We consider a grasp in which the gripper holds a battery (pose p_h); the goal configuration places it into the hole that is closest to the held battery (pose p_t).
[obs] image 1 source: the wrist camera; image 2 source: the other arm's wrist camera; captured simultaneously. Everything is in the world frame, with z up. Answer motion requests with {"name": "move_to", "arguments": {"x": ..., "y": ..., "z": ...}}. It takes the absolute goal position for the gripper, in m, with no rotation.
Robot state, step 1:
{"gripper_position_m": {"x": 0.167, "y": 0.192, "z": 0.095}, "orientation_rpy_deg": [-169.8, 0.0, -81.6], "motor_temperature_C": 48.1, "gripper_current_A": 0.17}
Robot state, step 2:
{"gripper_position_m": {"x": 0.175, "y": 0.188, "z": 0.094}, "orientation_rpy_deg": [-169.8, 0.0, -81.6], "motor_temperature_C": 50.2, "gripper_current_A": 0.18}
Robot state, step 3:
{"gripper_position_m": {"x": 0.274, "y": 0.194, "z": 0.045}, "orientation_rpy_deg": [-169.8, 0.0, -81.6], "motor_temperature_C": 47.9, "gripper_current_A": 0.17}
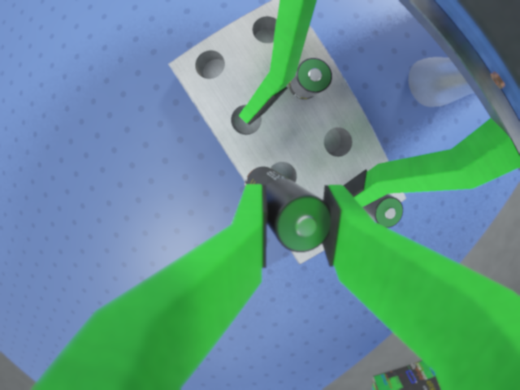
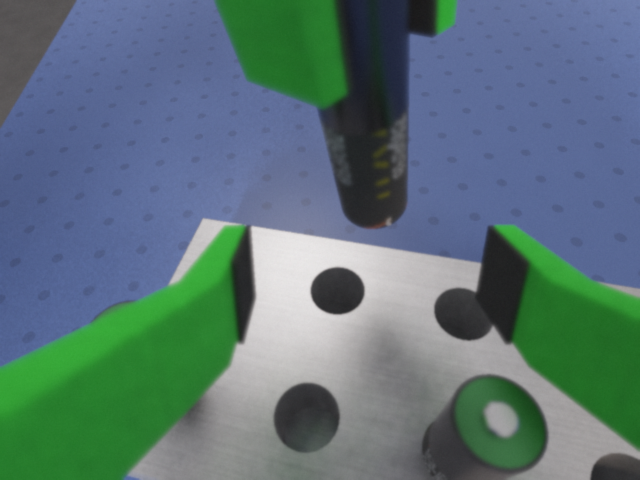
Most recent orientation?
[-169.8, 0.0, -81.6]
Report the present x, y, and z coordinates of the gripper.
{"x": 0.274, "y": 0.194, "z": 0.045}
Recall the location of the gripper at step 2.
{"x": 0.175, "y": 0.188, "z": 0.094}
